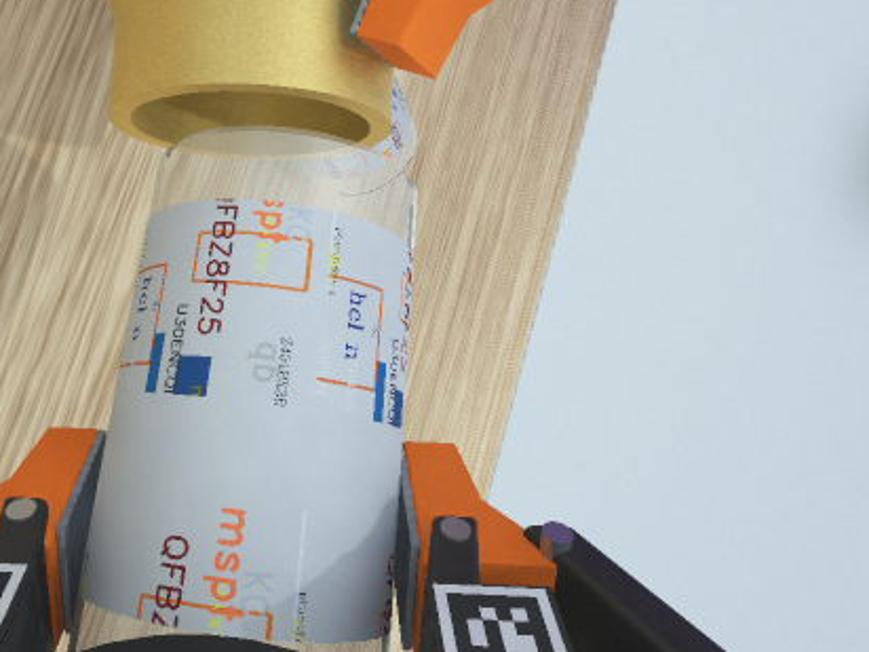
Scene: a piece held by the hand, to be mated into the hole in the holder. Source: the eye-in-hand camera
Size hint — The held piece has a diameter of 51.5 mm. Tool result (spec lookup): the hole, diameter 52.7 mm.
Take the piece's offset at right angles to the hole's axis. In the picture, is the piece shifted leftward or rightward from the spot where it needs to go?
It's shifted rightward.
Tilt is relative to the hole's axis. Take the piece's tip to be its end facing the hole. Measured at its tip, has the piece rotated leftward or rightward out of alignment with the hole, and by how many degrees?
Rightward, 5°
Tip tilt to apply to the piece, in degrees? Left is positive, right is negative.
+5°
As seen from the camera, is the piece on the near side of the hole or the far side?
near
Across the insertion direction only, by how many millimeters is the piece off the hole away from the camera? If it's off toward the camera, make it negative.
-13.6 mm
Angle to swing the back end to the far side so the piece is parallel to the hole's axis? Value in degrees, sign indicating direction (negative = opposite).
10
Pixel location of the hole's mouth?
x=250, y=128
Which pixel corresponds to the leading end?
x=287, y=177
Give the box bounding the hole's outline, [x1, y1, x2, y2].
[130, 91, 370, 155]
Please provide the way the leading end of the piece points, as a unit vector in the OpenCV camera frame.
[0.12, -0.93, 0.35]
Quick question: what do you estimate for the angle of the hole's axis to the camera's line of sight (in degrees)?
75 degrees
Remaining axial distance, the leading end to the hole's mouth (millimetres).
13.5 mm
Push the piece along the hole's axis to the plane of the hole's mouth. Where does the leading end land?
x=289, y=112
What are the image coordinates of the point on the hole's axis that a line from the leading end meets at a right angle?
x=248, y=188
